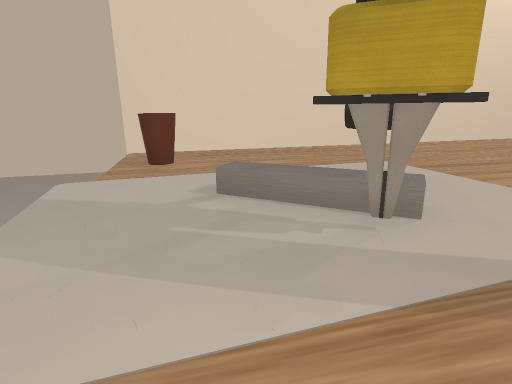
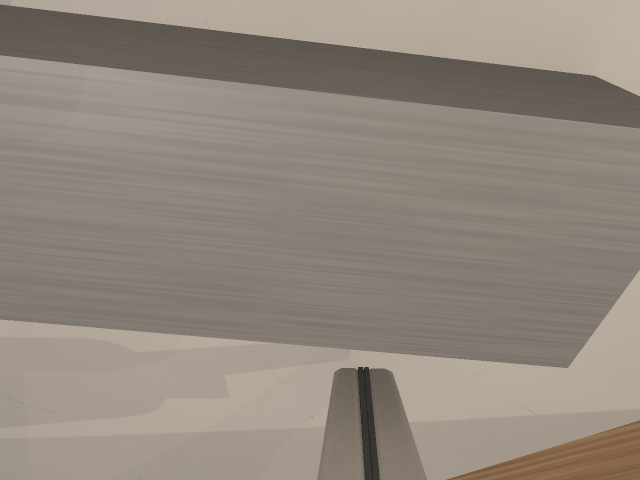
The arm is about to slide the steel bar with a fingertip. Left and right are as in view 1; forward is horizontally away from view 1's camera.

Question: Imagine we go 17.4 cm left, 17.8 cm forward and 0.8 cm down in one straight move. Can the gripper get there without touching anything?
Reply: No
